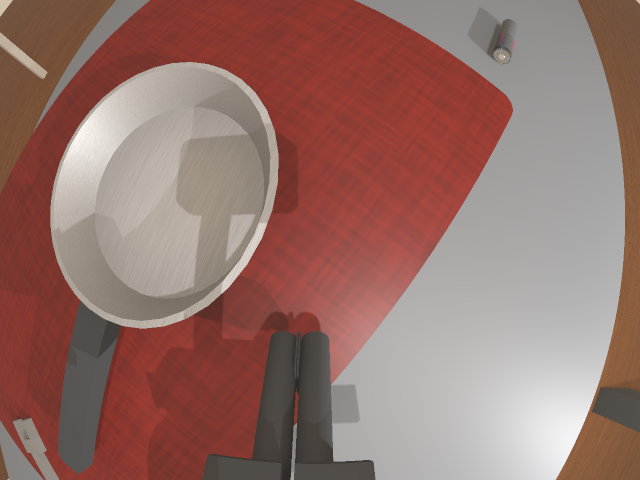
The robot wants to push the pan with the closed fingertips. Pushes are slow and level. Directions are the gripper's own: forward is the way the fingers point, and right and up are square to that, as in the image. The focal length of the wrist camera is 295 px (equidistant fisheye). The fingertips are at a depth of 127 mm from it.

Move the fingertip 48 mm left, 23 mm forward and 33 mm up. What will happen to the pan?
It slides along with almost no turn.

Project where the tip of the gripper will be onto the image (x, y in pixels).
[198, 256]
